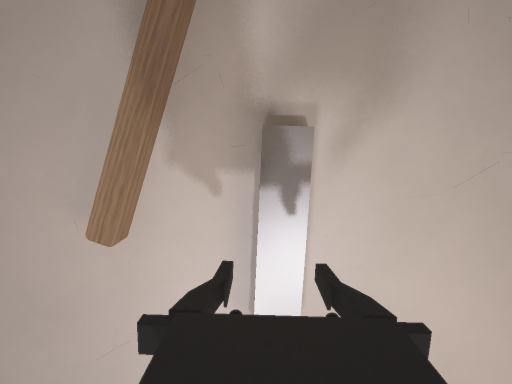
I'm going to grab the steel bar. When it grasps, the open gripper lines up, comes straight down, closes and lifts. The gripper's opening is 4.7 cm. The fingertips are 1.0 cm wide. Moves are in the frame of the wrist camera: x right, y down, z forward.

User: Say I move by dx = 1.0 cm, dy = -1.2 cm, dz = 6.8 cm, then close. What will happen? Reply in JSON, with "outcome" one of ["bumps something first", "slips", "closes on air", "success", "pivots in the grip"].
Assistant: {"outcome": "success"}

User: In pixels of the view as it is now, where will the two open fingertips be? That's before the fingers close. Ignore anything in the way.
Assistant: (252, 230) and (308, 232)

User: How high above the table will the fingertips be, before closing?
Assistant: 0.6 cm
